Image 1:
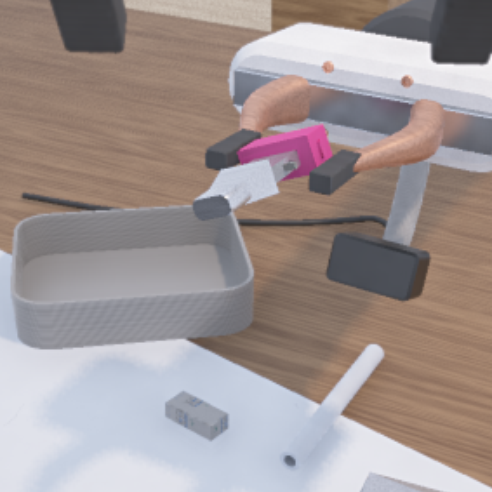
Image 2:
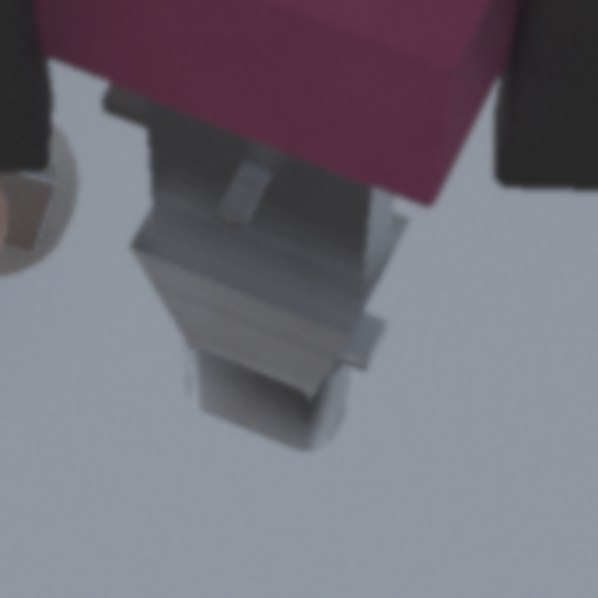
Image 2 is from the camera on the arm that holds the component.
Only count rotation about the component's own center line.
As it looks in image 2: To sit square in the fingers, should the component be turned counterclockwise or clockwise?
Counterclockwise

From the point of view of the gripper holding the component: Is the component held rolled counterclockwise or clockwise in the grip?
Clockwise

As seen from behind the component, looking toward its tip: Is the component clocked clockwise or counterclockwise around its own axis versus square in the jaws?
Clockwise
